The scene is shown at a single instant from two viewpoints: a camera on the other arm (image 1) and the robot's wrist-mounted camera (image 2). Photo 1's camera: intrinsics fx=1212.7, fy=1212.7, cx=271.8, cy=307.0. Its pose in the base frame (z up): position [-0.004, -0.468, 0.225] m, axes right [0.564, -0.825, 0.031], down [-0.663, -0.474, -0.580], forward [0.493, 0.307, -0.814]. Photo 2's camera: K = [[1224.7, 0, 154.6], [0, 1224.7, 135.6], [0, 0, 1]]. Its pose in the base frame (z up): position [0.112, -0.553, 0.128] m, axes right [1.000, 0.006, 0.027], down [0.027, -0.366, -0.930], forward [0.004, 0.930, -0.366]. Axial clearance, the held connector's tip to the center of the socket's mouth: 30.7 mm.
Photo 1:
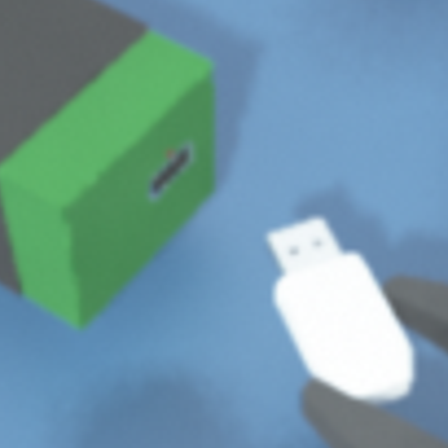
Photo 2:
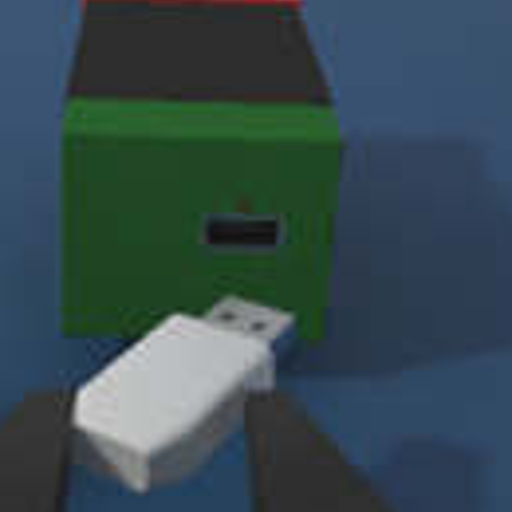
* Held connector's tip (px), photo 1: (293, 232)
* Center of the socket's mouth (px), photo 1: (170, 171)
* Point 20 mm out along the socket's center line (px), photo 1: (248, 213)
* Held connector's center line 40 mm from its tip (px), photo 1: (377, 392)
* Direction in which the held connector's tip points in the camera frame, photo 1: [-0.38, -0.78, 0.50]
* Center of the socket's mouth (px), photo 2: (242, 233)
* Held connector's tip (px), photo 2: (260, 318)
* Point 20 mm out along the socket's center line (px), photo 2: (249, 287)
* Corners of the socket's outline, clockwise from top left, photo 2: (207, 218), (279, 220), (277, 247), (205, 245)
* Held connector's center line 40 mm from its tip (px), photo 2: (110, 454)
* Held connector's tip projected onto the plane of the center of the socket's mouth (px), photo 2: (247, 230)
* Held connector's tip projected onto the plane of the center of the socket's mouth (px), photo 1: (173, 166)

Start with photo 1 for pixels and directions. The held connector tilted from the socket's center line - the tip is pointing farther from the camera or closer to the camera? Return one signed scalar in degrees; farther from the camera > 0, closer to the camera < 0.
+19

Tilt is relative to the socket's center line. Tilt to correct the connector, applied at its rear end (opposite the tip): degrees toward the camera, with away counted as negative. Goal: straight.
-19°
